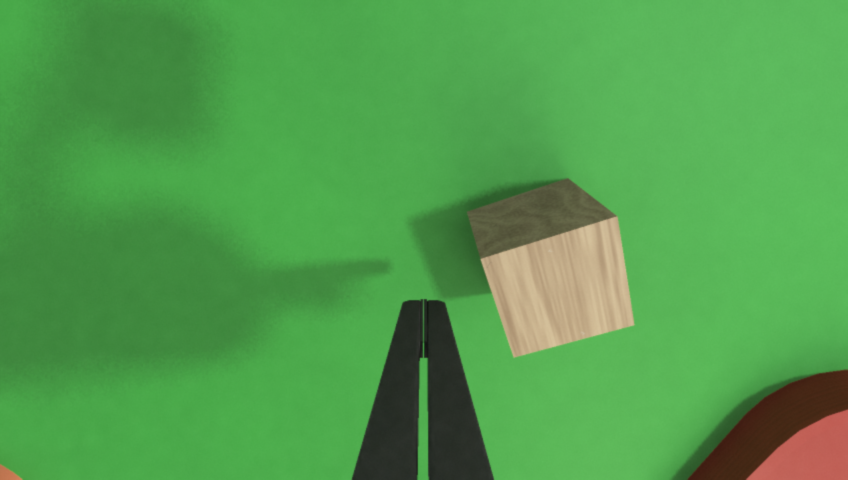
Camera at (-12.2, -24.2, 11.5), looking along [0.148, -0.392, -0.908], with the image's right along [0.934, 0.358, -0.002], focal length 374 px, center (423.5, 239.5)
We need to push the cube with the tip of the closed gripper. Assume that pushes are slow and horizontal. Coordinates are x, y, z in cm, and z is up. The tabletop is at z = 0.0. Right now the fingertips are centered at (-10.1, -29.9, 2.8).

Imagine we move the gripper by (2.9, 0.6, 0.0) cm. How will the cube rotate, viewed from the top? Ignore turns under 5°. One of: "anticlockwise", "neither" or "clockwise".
anticlockwise

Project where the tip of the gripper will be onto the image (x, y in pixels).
(527, 319)

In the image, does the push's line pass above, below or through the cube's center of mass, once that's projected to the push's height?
Below it

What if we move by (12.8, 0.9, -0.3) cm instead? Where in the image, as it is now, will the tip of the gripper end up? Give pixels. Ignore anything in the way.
(798, 397)

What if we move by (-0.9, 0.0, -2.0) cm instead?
(398, 262)

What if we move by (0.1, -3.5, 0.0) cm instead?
(388, 392)

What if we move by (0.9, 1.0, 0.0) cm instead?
(467, 287)
